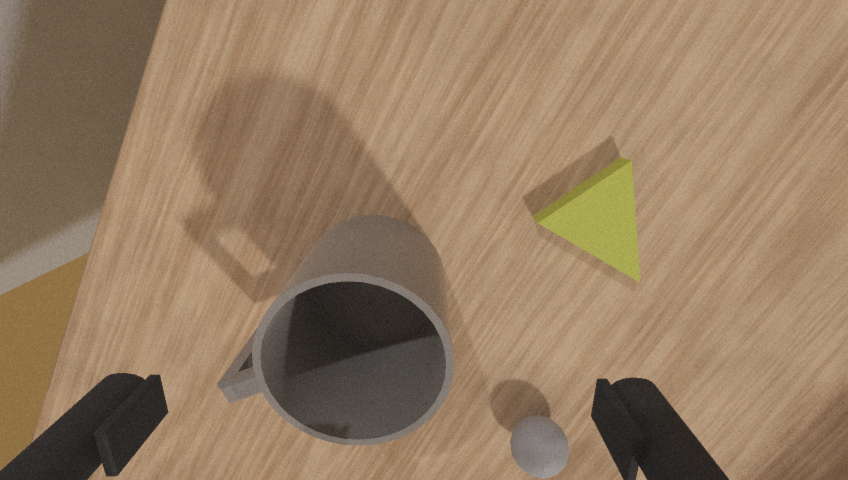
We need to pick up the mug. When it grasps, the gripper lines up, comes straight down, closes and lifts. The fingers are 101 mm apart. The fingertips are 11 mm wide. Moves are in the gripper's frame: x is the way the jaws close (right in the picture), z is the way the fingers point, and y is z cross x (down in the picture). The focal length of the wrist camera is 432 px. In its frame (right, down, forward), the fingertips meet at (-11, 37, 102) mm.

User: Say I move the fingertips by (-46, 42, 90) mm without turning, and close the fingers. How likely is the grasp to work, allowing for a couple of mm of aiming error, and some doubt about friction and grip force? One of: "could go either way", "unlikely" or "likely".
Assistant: could go either way
